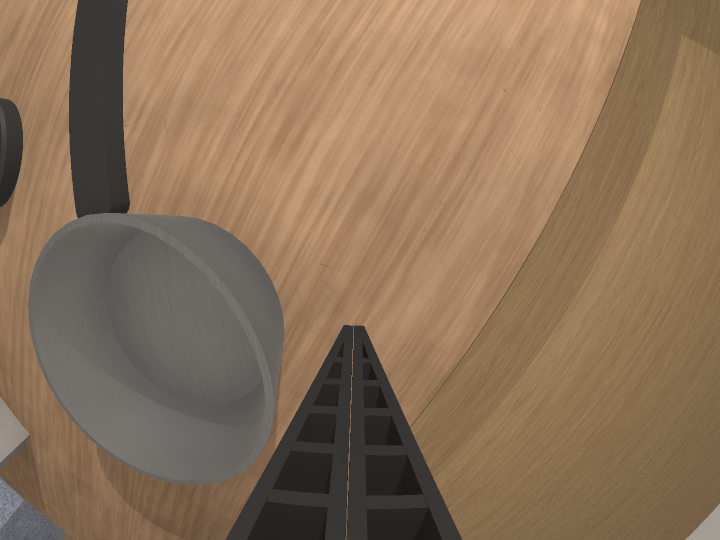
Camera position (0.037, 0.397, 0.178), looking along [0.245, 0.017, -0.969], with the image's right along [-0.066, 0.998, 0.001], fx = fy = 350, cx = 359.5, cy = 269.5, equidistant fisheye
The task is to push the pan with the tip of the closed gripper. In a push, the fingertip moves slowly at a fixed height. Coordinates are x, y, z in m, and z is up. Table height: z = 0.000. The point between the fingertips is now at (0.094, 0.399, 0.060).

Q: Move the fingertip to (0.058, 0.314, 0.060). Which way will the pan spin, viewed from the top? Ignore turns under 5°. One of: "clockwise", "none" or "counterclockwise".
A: counterclockwise

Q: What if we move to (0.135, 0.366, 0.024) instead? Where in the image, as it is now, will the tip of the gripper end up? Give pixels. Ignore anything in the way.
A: (287, 375)

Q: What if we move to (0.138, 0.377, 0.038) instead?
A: (304, 398)

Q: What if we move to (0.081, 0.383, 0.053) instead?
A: (313, 297)

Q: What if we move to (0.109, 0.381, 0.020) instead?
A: (317, 329)

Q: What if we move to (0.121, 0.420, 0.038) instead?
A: (397, 373)

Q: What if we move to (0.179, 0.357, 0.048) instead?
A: (265, 465)

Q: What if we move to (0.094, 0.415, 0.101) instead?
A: (412, 407)
